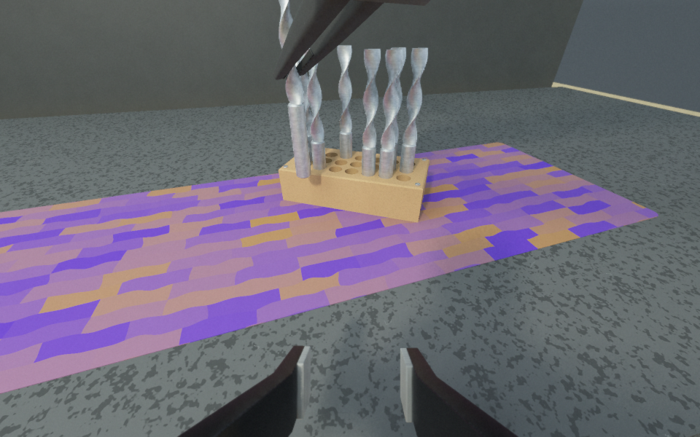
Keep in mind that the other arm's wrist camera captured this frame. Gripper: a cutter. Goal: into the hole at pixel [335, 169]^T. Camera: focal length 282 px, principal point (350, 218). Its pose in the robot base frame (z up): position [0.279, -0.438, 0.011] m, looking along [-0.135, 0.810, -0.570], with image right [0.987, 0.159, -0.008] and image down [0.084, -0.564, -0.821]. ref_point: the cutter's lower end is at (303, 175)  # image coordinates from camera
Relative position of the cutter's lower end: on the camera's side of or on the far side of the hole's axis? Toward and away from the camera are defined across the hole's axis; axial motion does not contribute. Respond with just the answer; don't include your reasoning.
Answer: camera's side
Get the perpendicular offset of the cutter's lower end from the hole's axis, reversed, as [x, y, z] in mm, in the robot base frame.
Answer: [21.3, 32.4, 0.0]
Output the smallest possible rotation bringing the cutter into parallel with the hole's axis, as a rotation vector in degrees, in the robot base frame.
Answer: [0, 0, 0]
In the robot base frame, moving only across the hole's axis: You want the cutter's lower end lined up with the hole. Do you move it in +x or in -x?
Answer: +x
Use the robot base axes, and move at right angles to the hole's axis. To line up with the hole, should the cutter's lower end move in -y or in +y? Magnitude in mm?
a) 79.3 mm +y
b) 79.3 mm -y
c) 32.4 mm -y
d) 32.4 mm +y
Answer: d
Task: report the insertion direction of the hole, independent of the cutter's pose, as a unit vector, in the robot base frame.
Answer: [0.00, 0.00, -1.00]
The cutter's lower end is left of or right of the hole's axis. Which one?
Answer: left
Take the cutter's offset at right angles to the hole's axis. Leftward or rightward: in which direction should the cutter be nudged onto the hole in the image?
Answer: Rightward
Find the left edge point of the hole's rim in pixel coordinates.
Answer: (328, 169)
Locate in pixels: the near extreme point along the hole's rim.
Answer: (335, 172)
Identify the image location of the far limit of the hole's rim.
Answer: (334, 166)
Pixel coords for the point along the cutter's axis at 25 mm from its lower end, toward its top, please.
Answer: (300, 148)
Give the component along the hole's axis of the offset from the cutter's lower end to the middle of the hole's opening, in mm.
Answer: 7.1 mm
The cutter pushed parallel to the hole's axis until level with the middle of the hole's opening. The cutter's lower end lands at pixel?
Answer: (304, 183)
